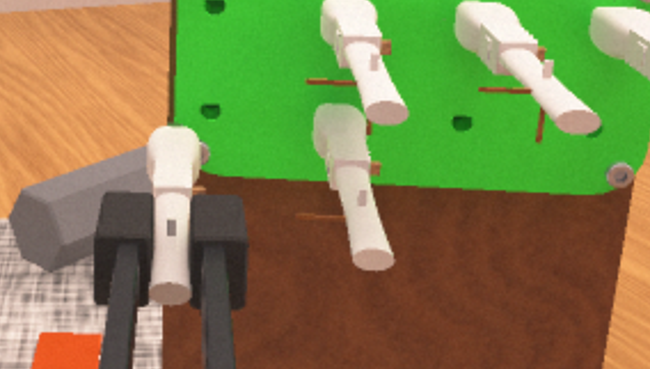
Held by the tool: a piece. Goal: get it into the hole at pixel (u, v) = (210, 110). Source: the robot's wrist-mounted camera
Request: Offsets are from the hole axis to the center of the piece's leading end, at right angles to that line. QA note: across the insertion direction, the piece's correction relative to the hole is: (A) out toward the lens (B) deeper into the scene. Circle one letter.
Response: A
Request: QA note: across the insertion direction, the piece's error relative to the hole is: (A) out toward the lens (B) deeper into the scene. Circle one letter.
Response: B
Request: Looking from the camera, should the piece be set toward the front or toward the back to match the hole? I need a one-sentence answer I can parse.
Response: It should be set toward the front.
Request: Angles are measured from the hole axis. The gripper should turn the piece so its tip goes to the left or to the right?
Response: So the tip goes to the right.
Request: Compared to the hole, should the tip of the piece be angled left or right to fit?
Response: Right.
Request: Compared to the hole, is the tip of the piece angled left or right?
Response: Left.
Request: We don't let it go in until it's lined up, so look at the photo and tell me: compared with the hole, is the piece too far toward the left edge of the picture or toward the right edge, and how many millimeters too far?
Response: Toward the left edge, 7.4 mm
